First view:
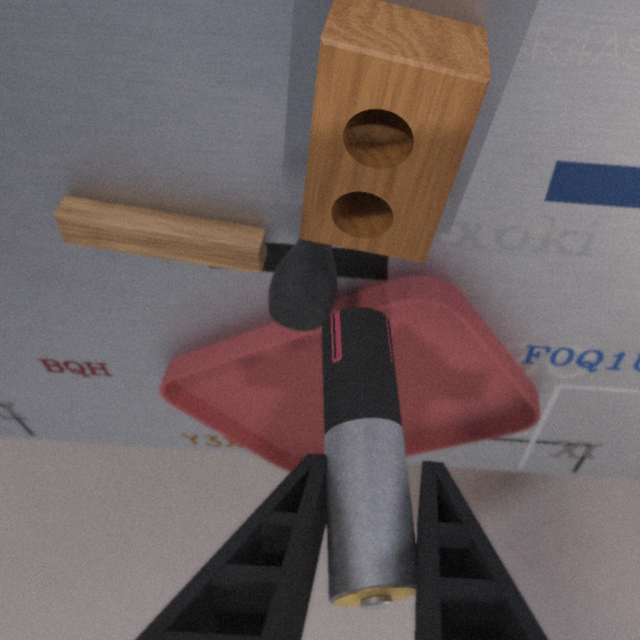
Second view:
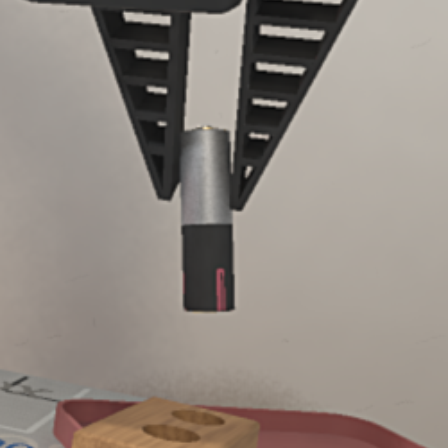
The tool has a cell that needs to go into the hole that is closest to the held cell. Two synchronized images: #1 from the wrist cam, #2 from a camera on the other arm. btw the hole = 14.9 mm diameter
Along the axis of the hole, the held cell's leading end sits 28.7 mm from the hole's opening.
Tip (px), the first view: [355, 325]
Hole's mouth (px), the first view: [362, 215]
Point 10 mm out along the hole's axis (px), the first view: [357, 245]
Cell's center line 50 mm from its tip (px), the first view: [375, 597]
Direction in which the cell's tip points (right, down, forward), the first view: [-0.13, -0.77, 0.63]
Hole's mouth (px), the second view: [198, 417]
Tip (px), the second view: [209, 311]
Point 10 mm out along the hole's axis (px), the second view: [203, 381]
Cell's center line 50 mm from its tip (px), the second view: [204, 131]
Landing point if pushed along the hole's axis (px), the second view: [194, 412]
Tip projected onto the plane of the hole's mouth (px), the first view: [369, 231]

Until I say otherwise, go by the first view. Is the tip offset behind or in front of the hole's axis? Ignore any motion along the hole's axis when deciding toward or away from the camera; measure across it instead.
Behind

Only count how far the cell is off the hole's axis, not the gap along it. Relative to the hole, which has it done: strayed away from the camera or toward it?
away

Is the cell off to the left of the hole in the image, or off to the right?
It's off to the right.

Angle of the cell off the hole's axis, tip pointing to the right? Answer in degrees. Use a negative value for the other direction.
-10.4

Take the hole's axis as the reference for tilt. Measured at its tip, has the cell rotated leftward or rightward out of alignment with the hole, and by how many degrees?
Leftward, 10.4°

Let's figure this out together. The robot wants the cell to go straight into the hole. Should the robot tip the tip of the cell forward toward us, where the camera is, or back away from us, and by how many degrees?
Back away from us, 1.7 degrees.

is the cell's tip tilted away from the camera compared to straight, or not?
no
